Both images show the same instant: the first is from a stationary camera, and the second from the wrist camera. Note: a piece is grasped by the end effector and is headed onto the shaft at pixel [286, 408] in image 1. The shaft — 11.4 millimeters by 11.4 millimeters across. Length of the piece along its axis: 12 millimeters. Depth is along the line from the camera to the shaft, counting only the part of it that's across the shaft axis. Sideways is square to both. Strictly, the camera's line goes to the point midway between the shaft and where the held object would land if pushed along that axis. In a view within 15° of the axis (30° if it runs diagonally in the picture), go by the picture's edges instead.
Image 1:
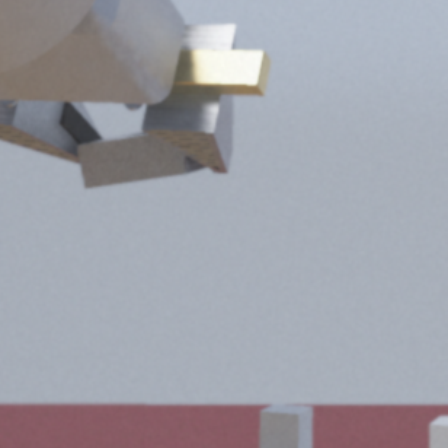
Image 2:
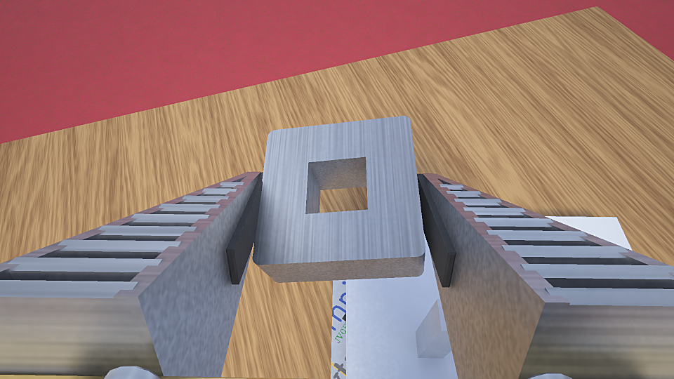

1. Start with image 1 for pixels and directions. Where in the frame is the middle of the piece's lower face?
(159, 174)
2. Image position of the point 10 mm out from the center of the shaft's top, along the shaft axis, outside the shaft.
(286, 373)
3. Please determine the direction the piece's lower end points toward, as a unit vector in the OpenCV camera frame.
[0.16, 0.97, 0.18]
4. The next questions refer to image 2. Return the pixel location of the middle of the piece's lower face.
(345, 211)
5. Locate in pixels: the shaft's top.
(455, 314)
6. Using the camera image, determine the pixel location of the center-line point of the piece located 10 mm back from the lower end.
(338, 189)
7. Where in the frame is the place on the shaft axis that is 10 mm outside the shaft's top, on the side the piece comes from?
(462, 306)
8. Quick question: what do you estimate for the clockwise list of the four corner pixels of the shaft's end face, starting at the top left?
(437, 299), (468, 299), (473, 331), (441, 331)
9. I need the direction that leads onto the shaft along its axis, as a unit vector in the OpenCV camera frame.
[0.00, 0.57, 0.82]
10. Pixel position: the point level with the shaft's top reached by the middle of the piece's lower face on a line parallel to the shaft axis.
(343, 301)
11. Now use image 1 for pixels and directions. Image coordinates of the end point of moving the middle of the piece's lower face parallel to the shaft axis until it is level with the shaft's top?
(159, 396)
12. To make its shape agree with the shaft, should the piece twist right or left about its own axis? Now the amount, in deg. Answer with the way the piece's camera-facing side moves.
0 degrees
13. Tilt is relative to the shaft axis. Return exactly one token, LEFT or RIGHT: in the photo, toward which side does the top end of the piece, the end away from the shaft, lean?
LEFT
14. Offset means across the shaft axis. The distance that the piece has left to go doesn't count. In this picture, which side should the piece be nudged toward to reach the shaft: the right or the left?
It should be nudged toward the right.
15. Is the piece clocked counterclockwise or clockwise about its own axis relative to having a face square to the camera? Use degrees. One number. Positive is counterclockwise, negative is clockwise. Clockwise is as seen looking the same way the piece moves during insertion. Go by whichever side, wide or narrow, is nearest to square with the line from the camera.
-25
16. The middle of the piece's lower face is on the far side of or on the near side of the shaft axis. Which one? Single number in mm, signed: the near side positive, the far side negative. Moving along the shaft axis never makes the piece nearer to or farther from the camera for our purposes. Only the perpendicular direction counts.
-19.3
